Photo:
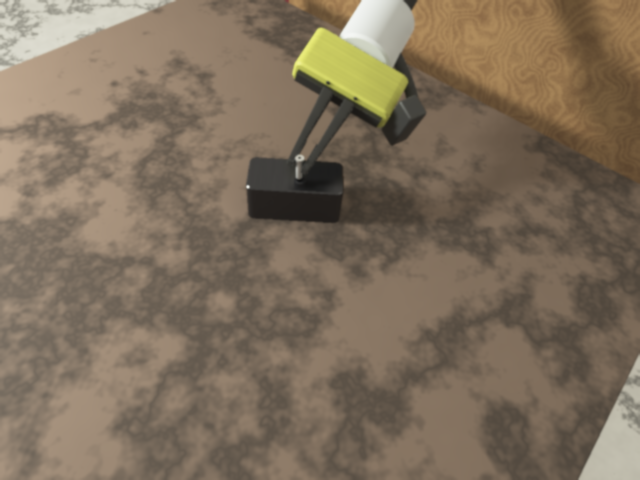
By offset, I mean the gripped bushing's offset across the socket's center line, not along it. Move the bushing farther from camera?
No
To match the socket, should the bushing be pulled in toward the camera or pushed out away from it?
Pulled in
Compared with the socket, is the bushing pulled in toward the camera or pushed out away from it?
Pushed out
